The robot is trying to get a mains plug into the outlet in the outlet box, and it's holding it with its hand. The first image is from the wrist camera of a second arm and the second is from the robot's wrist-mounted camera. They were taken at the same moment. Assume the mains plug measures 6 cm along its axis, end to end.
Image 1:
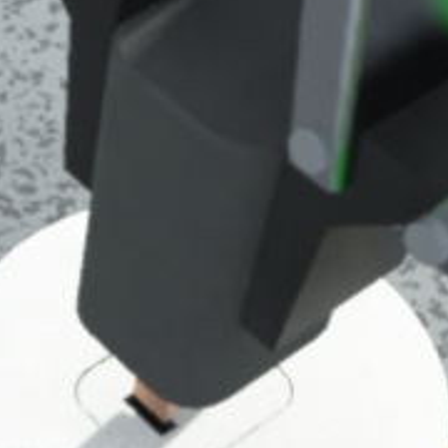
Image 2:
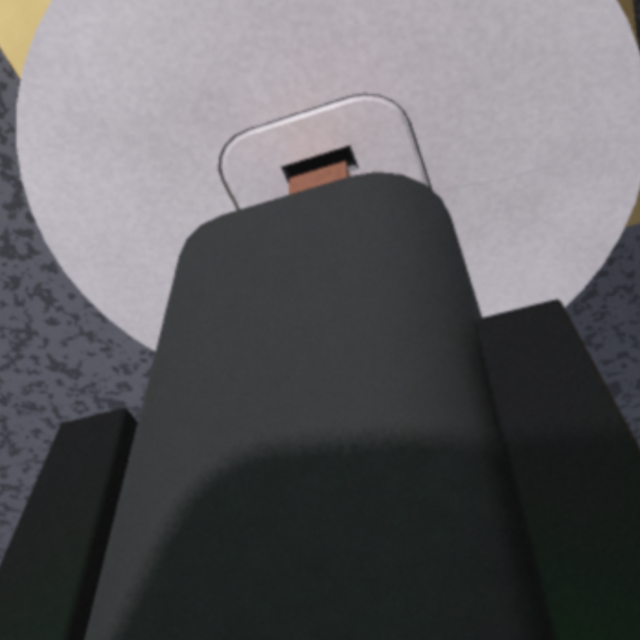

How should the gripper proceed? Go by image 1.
It's lined up and straight, so guide it straight in.
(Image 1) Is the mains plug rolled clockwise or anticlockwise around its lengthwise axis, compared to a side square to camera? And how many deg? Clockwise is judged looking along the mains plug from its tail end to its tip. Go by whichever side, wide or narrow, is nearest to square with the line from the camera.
clockwise, 36 deg
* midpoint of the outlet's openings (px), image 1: [184, 389]
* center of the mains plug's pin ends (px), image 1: [186, 383]
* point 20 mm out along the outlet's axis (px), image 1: [206, 294]
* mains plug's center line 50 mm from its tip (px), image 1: [249, 112]
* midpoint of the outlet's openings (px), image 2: [338, 212]
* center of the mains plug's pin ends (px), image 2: [338, 219]
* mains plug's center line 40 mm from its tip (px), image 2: [349, 558]
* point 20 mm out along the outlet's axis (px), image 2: [343, 338]
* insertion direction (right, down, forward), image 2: [0.01, -0.60, 0.80]
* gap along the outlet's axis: 1.4 mm
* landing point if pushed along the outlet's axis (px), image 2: [338, 212]
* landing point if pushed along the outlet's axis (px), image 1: [184, 389]
